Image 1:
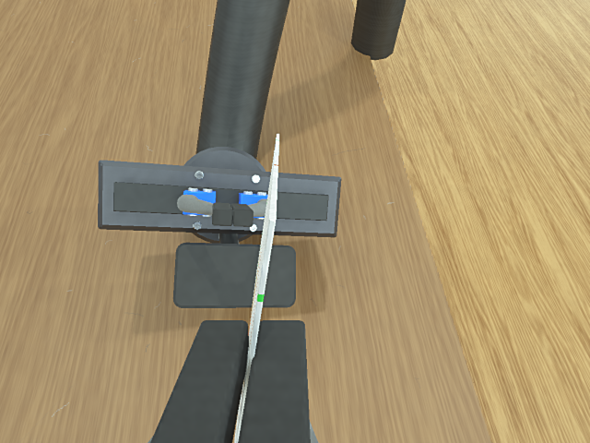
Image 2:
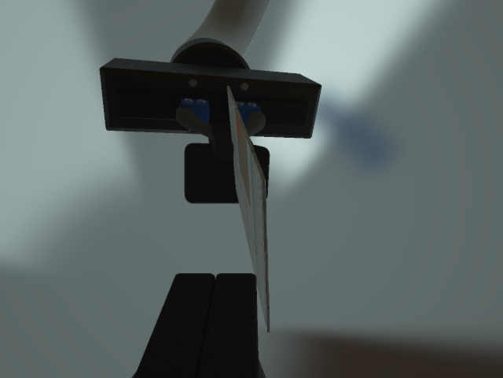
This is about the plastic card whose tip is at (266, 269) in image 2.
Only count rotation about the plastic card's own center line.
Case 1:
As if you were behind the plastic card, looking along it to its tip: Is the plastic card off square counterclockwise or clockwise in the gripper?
clockwise
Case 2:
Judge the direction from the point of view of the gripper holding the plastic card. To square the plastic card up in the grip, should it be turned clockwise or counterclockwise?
counterclockwise
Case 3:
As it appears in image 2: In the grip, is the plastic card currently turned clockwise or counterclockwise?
counterclockwise
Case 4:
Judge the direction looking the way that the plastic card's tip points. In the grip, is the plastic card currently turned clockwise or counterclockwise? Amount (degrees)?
9° clockwise
